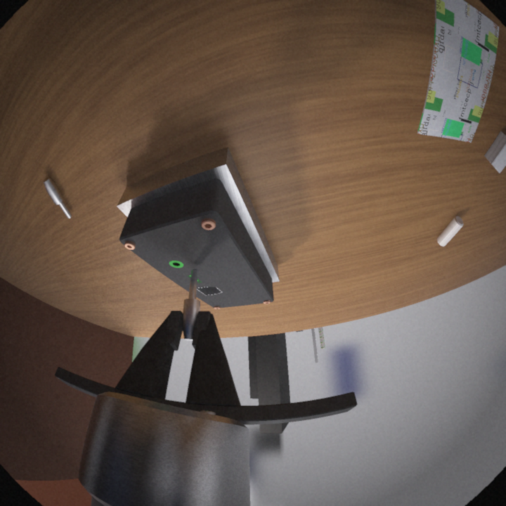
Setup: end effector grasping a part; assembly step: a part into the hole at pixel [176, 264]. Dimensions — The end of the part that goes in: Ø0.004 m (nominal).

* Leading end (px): [195, 270]
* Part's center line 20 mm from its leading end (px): [191, 304]
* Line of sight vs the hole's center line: 63 deg
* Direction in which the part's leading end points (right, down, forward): [-0.04, -0.84, 0.55]
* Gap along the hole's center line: 2.5 mm
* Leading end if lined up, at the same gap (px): [175, 268]
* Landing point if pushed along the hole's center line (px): [195, 266]
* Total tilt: 0 deg
